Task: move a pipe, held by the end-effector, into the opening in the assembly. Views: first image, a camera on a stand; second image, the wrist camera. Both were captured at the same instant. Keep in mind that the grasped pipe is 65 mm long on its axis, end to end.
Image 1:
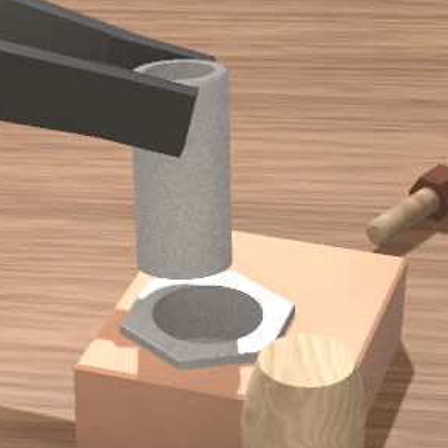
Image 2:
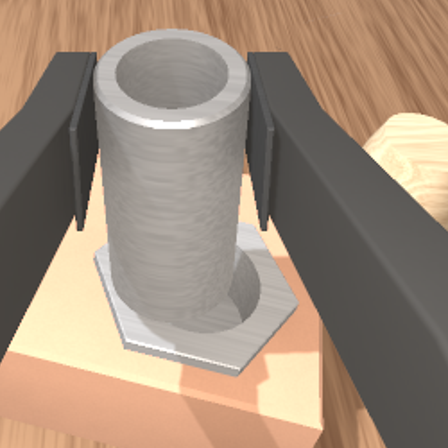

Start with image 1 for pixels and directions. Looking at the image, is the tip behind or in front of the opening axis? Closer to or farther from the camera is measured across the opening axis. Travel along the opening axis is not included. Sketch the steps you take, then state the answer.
Image 1: tip at [184, 263], opening at [207, 313]
Image 2: tip at [172, 268], opening at [196, 276]
Let g be the gap along the axis, d the offset away from image 1's camera, and s the offset to the right in image 1
s ≈ -7.8 mm
In image 1 it looks 16.7 mm out along the axis: 0.85 g + 0.53 d = 16.7
In image 2 it looks -6.7 mm across the axis (right is positive): -0.92 d - 0.39 s = -6.7
Solving: g = 13.0 mm, d = 10.6 mm
Final answer: Behind
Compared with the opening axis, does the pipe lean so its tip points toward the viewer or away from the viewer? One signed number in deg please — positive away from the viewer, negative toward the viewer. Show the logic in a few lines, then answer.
Tip at [184, 263]
50 mm back along its center line: [180, 116]
If it were straight, that would be at [185, 126]
The difference has a component of 12.4 px away from the viewer
At about 1.39 px/mm, that's 12.4 / 1.39 = 8.9 mm
Its top leans asin(8.9 / 50) = 10° that way, so its tip points toward the viewer
Final answer: -10
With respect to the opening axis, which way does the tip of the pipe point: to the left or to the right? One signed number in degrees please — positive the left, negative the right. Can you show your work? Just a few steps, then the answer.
Tip at [184, 263]
50 mm back along its center line: [180, 116]
If it were straight, that would be at [185, 126]
The difference has a component of 5.6 px to the left
At about 3.14 px/mm, that's 5.6 / 3.14 = 1.8 mm
Its top leans asin(1.8 / 50) = 2° that way, so its tip points to the right
Final answer: -2
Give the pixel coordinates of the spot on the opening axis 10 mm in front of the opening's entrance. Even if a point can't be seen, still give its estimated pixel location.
[208, 287]
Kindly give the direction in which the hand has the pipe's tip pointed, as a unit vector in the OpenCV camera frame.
[0.06, 0.91, 0.42]
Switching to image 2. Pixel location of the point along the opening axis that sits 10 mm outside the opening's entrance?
[203, 253]
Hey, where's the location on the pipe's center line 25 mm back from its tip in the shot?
[172, 204]
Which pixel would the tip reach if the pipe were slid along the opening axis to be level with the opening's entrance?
[163, 299]
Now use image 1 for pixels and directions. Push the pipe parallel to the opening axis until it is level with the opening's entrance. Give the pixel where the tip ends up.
[184, 296]
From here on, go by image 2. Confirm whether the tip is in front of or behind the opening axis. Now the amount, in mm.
In front, 11.1 mm
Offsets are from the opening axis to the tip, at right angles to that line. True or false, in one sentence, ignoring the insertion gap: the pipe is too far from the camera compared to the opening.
False, it is not too far from the camera.
